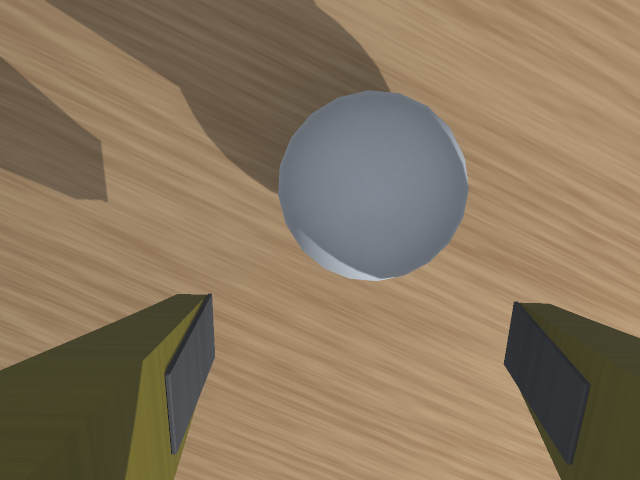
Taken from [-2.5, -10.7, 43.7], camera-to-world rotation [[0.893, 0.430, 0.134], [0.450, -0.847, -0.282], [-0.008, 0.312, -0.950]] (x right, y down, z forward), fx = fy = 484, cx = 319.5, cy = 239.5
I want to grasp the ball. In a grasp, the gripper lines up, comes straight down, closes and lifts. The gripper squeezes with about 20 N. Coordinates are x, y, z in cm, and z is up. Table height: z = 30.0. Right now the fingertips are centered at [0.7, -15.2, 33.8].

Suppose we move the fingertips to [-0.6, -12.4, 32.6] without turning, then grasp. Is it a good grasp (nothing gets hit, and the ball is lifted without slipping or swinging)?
Yes.

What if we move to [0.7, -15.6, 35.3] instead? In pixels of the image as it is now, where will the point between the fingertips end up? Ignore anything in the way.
[357, 382]

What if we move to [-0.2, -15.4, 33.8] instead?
[323, 321]

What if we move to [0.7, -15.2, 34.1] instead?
[362, 337]

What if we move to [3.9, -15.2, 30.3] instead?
[445, 317]
